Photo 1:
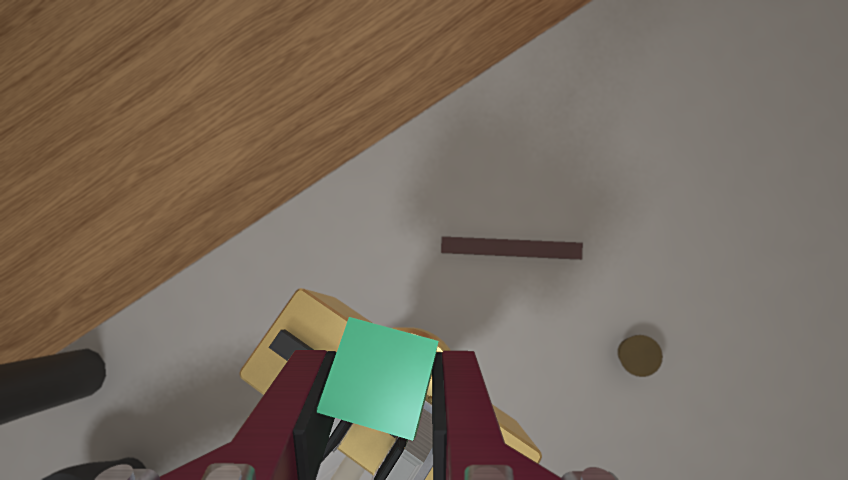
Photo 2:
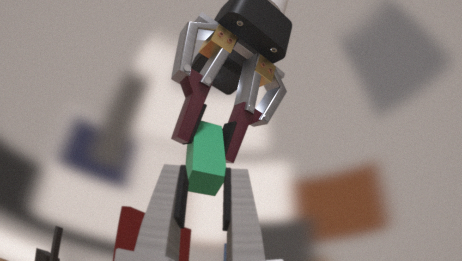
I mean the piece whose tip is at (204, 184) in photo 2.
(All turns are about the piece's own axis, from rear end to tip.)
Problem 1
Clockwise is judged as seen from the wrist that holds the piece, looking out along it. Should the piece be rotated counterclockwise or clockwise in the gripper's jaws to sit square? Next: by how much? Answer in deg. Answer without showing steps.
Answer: counterclockwise, 15 degrees
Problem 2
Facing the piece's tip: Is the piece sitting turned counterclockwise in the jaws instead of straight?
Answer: yes
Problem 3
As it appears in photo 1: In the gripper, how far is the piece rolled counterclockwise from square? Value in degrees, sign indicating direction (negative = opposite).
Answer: -15
